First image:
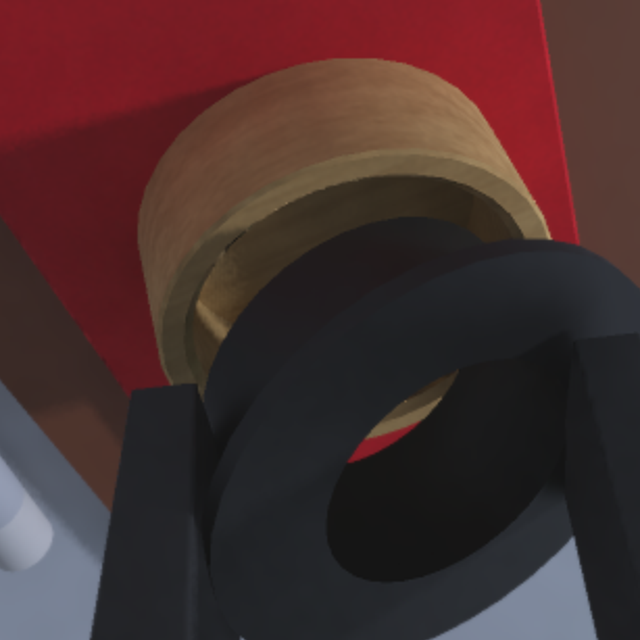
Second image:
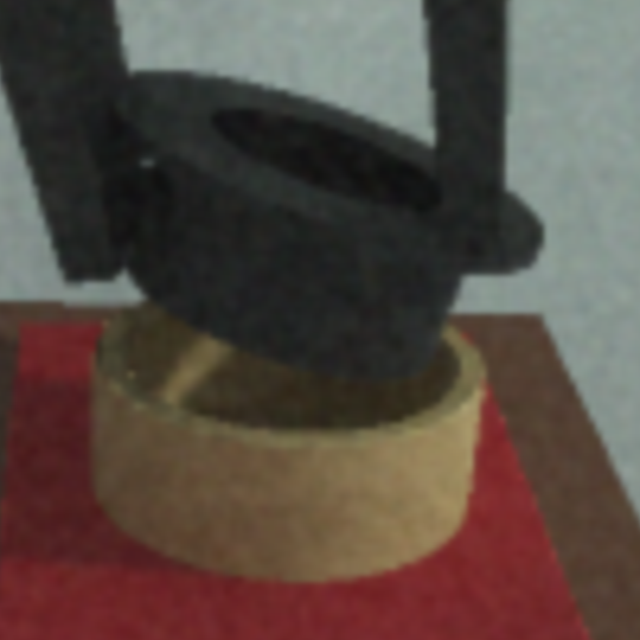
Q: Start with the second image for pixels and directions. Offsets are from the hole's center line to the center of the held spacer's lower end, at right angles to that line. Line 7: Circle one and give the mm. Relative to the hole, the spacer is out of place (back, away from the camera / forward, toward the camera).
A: Forward, toward the camera, 0.7 mm
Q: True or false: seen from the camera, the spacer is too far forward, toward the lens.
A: True
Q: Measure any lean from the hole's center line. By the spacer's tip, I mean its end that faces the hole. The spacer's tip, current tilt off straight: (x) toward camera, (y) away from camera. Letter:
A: x
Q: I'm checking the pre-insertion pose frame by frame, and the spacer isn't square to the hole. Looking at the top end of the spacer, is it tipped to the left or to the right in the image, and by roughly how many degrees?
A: To the right, about 14.4°
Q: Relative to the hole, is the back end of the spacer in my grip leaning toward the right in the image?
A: Yes
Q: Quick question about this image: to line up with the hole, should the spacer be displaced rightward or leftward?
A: It should be displaced rightward.
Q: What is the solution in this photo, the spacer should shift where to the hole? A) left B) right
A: B
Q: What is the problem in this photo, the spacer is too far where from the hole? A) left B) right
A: A
